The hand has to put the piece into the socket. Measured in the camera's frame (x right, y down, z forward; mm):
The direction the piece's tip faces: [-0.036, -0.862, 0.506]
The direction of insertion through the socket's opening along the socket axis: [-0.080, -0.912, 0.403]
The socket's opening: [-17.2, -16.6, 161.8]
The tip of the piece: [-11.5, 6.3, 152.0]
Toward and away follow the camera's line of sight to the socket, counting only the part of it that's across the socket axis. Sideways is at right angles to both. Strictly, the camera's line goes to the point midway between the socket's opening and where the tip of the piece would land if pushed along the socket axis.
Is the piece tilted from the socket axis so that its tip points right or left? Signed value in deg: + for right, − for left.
2.9
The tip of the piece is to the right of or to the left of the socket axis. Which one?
Right
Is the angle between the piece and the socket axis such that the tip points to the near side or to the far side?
Far side
